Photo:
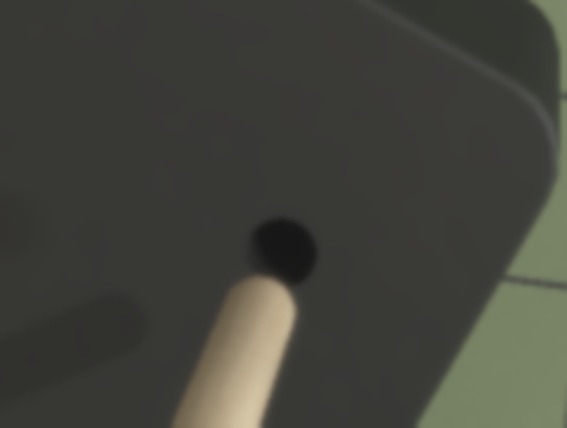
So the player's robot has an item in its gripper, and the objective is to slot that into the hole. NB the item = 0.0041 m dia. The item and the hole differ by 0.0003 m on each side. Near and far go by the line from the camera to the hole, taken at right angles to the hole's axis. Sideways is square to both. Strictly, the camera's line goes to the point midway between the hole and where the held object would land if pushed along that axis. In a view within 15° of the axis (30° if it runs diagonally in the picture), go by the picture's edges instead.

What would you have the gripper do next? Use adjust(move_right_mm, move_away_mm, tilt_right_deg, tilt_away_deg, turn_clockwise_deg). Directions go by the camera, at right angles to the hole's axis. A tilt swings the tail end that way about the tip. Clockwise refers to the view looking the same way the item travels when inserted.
adjust(0.0, -0.1, 0, 0, 0)

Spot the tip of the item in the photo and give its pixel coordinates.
(258, 311)

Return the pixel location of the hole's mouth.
(281, 253)

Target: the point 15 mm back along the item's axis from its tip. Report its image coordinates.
(218, 418)

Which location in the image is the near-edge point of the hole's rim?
(294, 220)

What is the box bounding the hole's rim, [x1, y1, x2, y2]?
[245, 218, 317, 288]

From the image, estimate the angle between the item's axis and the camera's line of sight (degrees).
22°

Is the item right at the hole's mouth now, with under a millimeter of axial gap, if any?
no

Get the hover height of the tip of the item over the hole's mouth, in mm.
9.7 mm

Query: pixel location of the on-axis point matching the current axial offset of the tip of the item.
(259, 309)

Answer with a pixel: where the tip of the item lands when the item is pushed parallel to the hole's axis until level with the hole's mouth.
(280, 255)

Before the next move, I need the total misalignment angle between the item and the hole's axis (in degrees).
0°
